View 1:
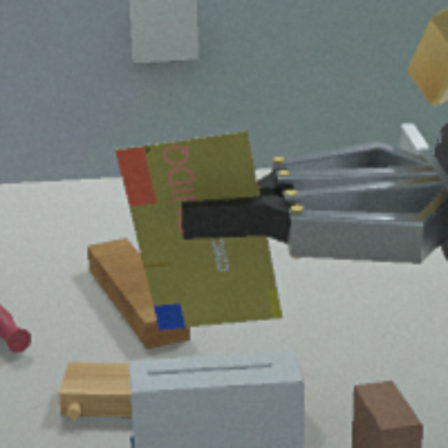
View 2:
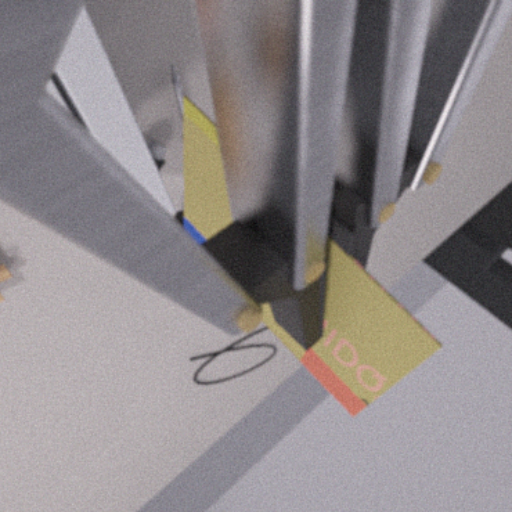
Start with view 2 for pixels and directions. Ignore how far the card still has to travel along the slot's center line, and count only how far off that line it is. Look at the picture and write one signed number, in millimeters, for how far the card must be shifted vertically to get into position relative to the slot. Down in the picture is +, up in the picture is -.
+12 mm

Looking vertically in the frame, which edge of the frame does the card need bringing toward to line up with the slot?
The bottom edge

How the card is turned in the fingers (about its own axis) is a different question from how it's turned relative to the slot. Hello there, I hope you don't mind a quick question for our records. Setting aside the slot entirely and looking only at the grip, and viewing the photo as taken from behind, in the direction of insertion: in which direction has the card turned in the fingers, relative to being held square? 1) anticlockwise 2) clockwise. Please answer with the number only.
2

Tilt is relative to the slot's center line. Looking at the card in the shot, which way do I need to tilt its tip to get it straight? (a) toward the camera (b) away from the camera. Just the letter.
b

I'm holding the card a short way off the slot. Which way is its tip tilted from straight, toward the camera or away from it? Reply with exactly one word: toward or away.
toward

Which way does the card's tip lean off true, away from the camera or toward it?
Toward

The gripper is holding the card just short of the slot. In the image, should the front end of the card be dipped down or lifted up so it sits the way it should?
down

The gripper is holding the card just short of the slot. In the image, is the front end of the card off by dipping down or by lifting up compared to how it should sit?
up

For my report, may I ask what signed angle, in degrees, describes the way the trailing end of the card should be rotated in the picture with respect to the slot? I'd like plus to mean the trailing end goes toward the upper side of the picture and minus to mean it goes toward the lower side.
+3°

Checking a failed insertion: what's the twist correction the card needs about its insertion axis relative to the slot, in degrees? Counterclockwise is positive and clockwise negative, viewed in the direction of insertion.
13°
